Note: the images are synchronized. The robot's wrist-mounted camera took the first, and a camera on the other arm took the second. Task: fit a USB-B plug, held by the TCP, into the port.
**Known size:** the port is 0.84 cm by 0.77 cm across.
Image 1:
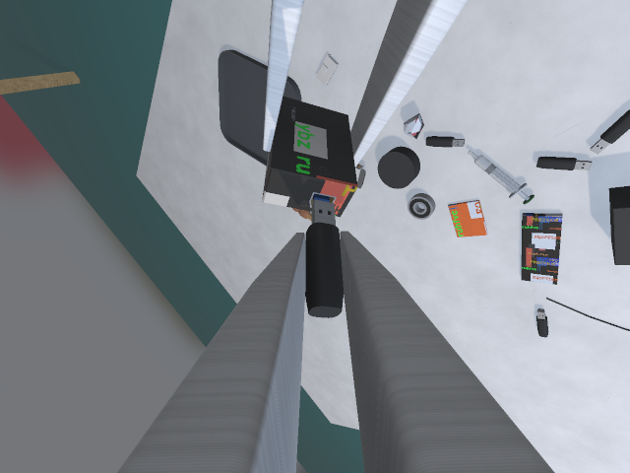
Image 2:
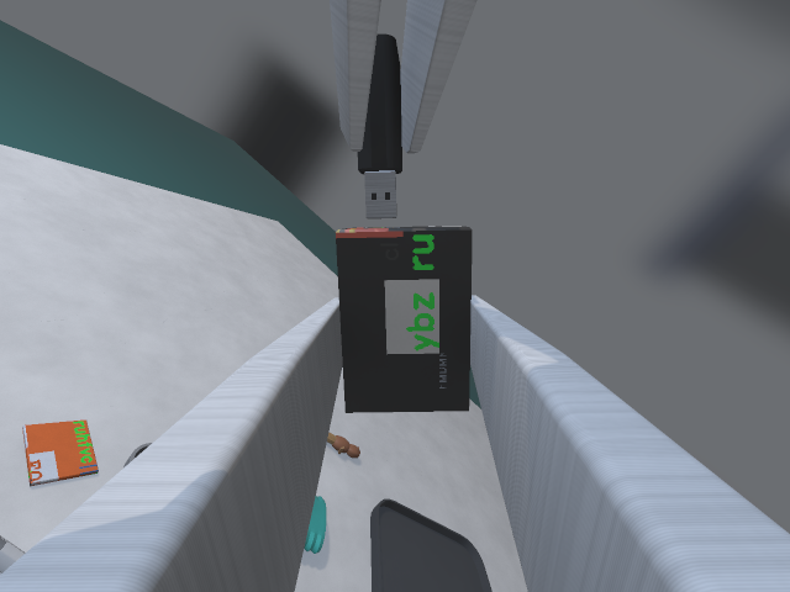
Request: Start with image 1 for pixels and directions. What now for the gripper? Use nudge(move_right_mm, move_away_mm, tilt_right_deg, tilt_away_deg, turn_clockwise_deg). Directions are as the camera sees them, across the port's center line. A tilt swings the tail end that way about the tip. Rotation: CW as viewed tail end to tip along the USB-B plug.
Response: nudge(0.0, -0.1, 0, 0, 0)
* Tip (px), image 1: (321, 206)
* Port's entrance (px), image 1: (321, 202)
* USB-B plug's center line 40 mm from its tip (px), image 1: (324, 302)
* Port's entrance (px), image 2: (382, 227)
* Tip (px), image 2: (382, 218)
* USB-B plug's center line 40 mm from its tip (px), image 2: (377, 56)
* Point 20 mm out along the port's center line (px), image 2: (380, 150)
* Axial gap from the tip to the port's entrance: 2.5 mm
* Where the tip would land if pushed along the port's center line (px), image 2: (382, 227)
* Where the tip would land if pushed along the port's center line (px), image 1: (321, 202)
